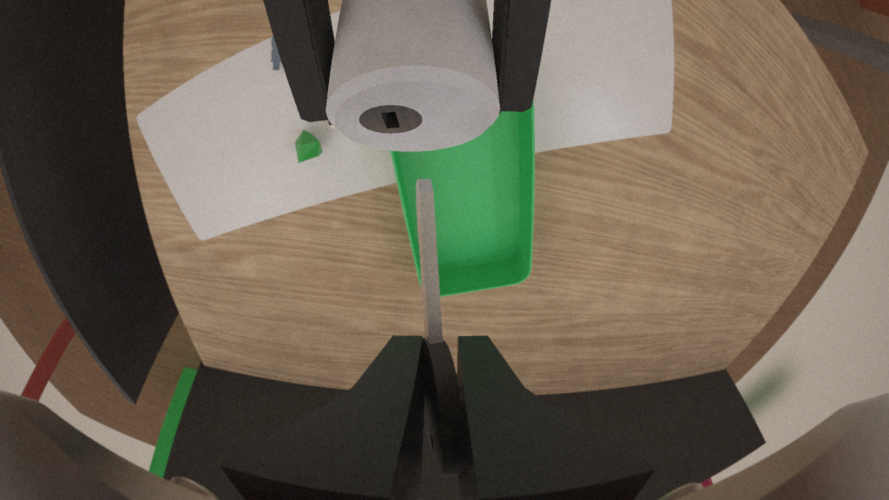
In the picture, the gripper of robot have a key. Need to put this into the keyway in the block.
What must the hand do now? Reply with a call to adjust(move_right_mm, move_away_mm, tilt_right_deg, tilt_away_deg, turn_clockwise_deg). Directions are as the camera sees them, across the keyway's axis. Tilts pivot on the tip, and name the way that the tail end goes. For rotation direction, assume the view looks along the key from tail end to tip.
adjust(-6.5, -1.7, -2, 0, -11)

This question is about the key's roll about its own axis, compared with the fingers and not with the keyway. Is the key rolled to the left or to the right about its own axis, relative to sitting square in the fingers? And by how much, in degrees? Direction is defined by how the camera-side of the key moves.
11° right

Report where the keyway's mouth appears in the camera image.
(390, 120)

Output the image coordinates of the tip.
(423, 180)

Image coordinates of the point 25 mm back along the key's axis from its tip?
(431, 308)

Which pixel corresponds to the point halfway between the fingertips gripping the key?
(440, 362)

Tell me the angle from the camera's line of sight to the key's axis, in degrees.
73

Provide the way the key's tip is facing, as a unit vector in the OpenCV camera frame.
[-0.06, -0.99, 0.08]

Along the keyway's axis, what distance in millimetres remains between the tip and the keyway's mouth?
12.6 mm

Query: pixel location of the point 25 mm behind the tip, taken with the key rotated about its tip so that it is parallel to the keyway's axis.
(426, 308)

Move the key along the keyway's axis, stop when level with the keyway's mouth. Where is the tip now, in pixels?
(422, 123)
